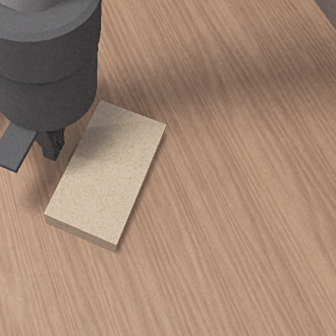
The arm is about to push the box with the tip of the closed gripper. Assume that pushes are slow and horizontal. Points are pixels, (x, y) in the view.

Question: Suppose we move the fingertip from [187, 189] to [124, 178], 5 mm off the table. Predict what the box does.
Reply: It slides along with almost no turn.
